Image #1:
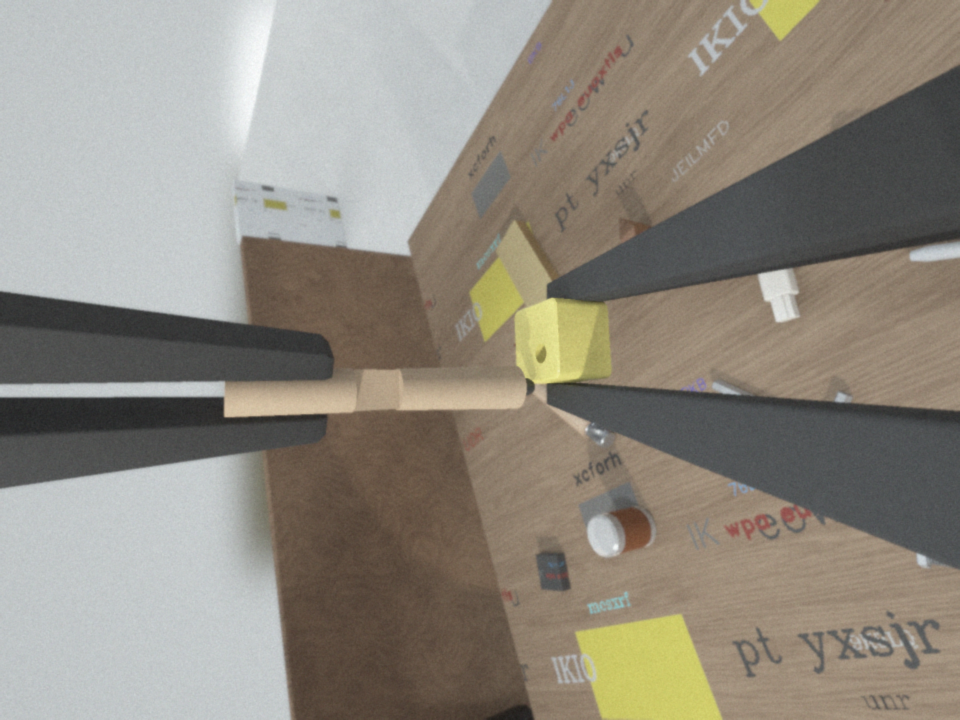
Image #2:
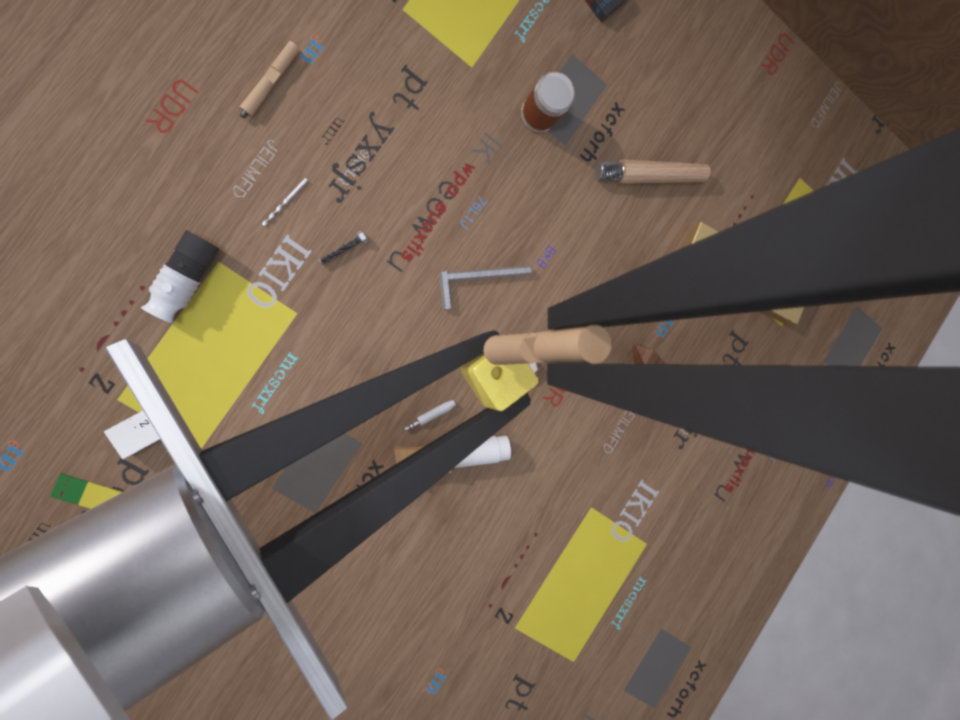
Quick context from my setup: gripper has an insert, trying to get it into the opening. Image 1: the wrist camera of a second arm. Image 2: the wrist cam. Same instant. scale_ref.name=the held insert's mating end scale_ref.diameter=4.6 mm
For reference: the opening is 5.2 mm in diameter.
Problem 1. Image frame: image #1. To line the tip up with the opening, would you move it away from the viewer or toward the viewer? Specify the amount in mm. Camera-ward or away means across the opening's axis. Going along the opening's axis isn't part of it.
Toward, 2 mm
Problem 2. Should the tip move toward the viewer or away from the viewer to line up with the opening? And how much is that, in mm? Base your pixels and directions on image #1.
Toward, 2 mm
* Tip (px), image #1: [531, 386]
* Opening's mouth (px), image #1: [540, 353]
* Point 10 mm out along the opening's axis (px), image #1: [506, 352]
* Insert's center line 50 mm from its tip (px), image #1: [331, 390]
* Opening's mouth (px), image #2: [497, 373]
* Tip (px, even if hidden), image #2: [493, 350]
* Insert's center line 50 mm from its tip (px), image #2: [555, 346]
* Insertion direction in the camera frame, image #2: [-0.34, 0.00, 0.94]
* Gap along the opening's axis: 1 mm
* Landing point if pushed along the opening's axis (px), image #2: [491, 350]
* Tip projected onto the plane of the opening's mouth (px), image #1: [536, 386]
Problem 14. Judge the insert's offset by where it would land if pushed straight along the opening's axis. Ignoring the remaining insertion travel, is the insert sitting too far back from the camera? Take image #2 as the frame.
No.
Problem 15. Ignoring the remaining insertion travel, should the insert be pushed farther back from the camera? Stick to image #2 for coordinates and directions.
Yes.
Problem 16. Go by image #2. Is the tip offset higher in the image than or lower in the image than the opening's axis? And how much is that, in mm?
Higher, 8 mm
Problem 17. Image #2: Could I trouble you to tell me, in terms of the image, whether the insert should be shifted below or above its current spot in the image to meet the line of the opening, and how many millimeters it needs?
Below, 8 mm
